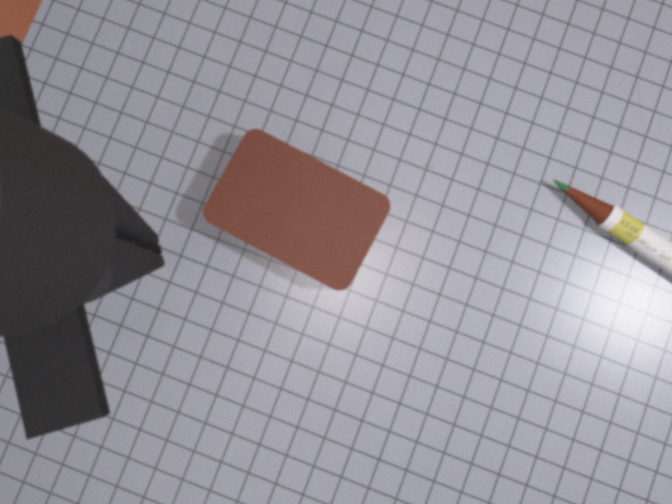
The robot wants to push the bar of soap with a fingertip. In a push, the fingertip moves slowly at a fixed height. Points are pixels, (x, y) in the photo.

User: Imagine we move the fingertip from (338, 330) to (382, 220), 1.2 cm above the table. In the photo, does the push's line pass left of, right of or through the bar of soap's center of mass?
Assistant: Right of it

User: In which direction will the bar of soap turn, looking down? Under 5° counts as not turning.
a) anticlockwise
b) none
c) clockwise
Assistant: a
